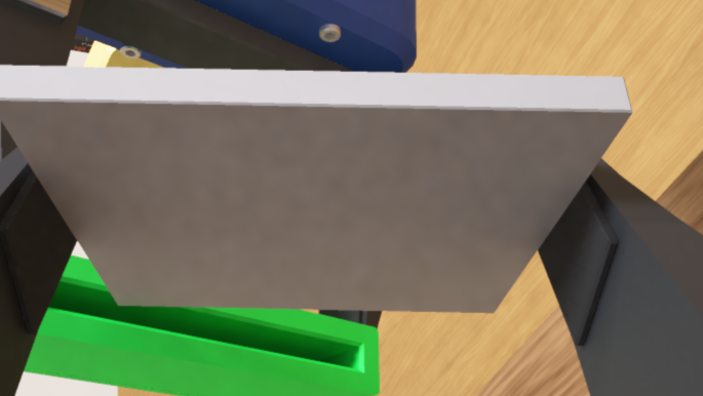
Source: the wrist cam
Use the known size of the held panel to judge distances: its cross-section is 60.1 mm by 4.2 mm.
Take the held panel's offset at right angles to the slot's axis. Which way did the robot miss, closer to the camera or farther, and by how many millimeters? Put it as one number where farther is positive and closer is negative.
+5 mm
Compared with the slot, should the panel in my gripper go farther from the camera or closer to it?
It should go closer to the camera.
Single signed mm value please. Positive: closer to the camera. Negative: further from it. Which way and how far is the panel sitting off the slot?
-5
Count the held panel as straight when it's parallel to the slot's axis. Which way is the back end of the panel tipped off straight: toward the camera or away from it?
The back end is tipped toward the camera.
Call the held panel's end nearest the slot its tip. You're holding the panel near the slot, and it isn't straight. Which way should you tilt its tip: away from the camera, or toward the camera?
toward
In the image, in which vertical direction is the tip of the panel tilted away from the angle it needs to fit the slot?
Down
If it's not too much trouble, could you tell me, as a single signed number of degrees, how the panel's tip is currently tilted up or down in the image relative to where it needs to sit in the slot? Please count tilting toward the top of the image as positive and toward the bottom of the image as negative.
-19°
